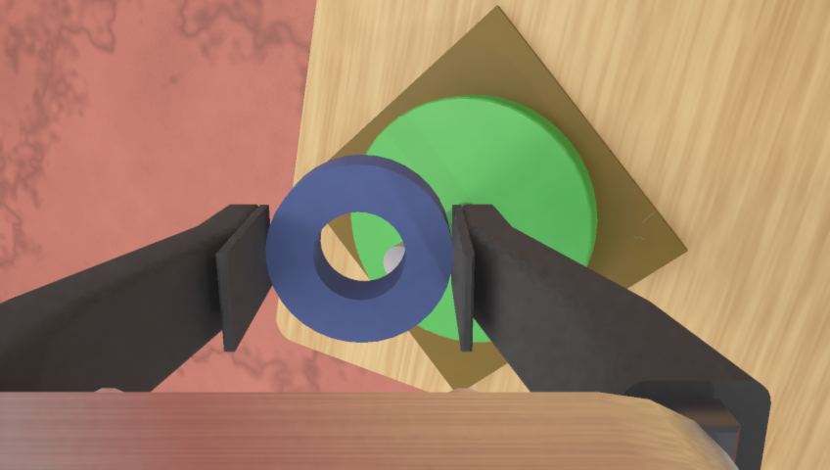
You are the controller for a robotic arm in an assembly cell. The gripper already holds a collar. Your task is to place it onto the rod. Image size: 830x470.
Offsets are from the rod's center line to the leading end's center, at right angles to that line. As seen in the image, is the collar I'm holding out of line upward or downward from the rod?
upward
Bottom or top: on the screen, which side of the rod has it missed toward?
top
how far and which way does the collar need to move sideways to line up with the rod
1.9 mm left
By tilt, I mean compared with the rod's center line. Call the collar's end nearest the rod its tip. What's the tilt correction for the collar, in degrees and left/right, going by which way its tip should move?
21° right
